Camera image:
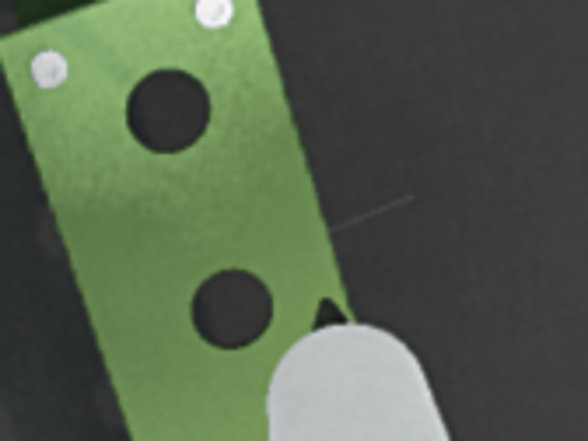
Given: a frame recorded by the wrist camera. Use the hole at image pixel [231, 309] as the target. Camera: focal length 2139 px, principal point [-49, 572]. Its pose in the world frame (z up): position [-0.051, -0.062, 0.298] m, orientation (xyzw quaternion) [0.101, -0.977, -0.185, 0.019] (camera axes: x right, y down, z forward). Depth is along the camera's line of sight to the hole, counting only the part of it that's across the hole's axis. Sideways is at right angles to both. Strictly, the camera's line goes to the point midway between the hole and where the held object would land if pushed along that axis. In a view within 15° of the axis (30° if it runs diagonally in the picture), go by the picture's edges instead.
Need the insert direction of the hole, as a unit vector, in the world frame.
[0.00, 0.00, -1.00]
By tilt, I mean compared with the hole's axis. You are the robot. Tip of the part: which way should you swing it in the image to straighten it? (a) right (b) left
b
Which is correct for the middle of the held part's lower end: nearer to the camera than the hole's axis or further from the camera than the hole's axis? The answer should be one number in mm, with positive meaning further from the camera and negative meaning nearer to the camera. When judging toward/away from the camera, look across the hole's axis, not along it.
-5
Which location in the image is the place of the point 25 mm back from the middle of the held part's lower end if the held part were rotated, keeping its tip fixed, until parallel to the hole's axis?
[366, 367]
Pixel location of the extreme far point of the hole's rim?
[251, 343]
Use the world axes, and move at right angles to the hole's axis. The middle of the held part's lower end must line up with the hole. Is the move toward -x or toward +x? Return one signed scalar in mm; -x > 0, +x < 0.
-4
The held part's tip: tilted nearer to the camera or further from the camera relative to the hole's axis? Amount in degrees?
8° further
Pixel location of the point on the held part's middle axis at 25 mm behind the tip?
[335, 347]
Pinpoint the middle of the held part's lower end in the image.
[326, 305]
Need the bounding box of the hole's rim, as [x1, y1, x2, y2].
[190, 268, 273, 349]
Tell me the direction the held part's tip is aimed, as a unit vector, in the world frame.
[-0.14, 0.05, -0.99]
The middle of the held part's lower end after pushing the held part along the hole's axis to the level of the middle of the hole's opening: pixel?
[283, 239]
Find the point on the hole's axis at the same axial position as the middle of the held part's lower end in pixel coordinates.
[268, 383]
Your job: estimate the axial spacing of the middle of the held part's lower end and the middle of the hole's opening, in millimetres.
34
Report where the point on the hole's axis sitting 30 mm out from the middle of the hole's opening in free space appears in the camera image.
[263, 374]
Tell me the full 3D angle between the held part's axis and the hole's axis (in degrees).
9
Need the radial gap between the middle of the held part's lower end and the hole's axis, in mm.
11
